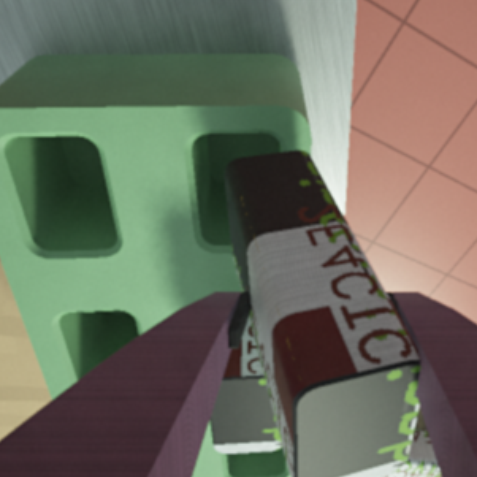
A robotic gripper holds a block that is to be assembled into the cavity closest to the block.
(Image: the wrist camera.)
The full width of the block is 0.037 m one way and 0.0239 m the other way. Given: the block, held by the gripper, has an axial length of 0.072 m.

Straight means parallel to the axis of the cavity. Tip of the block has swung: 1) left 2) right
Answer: 1
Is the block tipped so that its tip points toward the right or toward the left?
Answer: Its tip points toward the left.
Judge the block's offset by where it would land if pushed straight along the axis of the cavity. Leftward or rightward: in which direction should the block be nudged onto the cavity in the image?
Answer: Leftward
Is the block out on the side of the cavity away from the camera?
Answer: No
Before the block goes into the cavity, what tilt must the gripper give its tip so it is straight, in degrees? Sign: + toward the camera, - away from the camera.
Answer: -4°
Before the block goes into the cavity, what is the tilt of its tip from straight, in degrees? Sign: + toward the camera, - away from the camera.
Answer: +4°
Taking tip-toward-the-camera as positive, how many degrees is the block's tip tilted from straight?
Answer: 4 degrees
